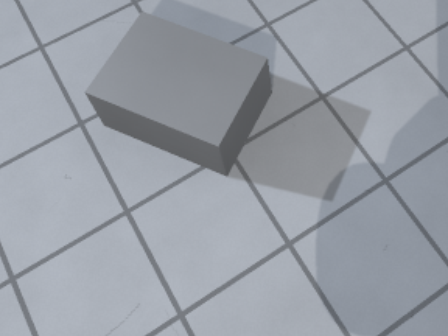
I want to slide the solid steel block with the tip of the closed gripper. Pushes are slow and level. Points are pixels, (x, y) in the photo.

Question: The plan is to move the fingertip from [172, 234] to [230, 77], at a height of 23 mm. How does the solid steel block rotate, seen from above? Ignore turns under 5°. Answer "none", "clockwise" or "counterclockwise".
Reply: counterclockwise

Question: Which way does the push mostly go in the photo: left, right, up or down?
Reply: up
